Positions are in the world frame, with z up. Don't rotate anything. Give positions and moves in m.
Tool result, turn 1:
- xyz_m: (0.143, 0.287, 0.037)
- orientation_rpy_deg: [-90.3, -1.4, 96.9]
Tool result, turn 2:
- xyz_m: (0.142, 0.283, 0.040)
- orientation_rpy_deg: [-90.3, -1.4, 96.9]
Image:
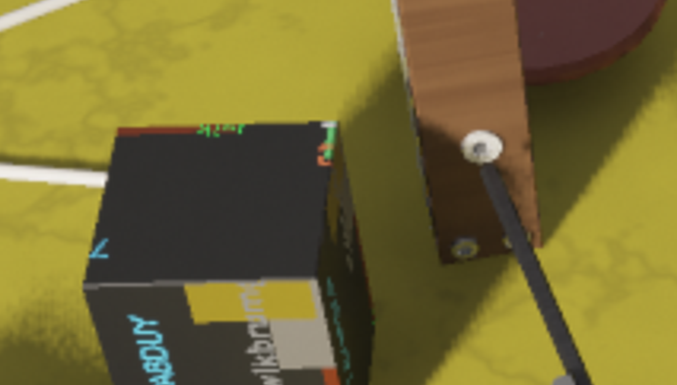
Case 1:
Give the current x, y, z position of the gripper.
(0.142, 0.283, 0.040)
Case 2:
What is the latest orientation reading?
[-90.3, -1.4, 96.9]
